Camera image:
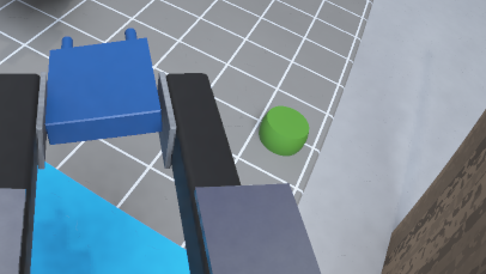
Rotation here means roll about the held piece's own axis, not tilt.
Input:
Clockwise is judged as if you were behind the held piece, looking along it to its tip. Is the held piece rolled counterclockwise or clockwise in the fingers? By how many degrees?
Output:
Counterclockwise, 9°

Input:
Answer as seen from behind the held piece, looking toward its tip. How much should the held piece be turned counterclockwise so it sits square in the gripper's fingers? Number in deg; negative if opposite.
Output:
-9

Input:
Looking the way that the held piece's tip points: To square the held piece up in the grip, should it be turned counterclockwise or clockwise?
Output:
Clockwise

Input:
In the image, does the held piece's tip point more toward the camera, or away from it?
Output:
Away
